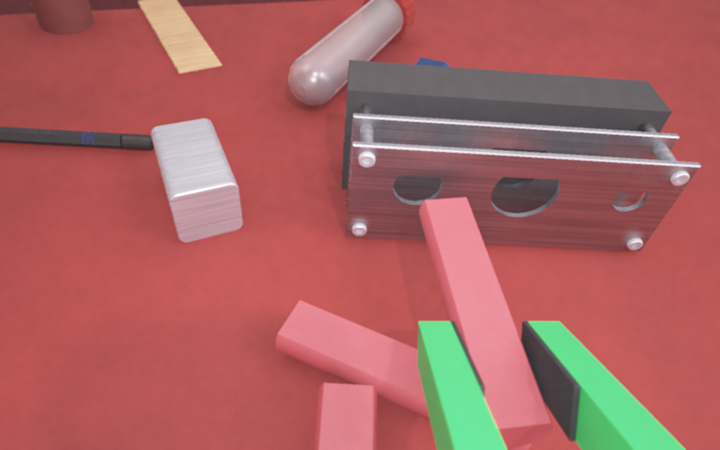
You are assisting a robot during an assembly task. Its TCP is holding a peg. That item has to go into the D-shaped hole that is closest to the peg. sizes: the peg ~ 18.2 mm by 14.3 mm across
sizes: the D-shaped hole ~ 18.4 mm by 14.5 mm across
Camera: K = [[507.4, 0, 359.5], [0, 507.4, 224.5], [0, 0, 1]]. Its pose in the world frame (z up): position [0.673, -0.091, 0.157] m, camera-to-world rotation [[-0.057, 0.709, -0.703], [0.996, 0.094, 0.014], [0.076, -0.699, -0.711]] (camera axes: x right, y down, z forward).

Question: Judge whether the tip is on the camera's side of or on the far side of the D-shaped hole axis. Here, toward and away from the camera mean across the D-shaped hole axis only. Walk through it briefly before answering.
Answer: Tip at (443, 209), D-shaped hole at (417, 187)
Gap along the axis ≈ 11.5 mm
Pushed straight in, it lands at (440, 188)
Its miss has a component of 4.7 px away from the camera
Scale that way ≈ 1.96 px/mm
Offset = 4.7 / 1.96 = 2.4 mm
Final answer: far side
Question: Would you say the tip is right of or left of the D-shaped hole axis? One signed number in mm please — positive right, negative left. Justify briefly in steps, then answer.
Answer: Tip at (443, 209), D-shaped hole at (417, 187)
Gap along the axis ≈ 11.5 mm
Pushed straight in, it lands at (440, 188)
Its miss has a component of 22.4 px right
Scale that way ≈ 2.66 px/mm
Offset = 22.4 / 2.66 = 8.4 mm
Final answer: 8.4
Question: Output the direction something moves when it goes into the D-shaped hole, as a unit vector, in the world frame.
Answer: [-1.00, -0.06, 0.00]
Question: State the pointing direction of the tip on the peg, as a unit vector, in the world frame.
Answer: [-0.99, -0.17, -0.01]
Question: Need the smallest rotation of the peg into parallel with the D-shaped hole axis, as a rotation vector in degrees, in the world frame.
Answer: [0, 0, -6]
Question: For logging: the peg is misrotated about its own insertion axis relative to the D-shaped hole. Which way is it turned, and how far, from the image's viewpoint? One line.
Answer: counterclockwise 4 degrees
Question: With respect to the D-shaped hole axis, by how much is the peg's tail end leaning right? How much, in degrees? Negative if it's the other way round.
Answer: 6
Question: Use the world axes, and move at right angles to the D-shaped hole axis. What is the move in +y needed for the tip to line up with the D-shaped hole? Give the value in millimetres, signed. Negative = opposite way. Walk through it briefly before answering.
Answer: Move right ≈ -8.4 mm, along [-0.06, 0.96, 0.27]
Move away from the camera ≈ -2.4 mm, along [-0.02, 0.27, -0.96]
y: -8.4 × 0.96 + -2.4 × 0.27 = -8.7 mm
Final answer: -8.7
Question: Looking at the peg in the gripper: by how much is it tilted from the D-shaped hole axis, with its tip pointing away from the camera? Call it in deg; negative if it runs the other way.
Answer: -1
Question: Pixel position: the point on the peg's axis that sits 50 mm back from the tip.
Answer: (481, 325)
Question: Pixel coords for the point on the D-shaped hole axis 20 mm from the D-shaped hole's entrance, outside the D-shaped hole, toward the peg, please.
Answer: (422, 224)
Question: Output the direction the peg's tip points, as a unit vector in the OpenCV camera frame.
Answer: [-0.11, -0.71, 0.69]
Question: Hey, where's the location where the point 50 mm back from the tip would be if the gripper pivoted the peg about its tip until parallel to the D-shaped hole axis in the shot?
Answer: (463, 326)
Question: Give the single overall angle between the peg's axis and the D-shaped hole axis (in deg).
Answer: 6 degrees
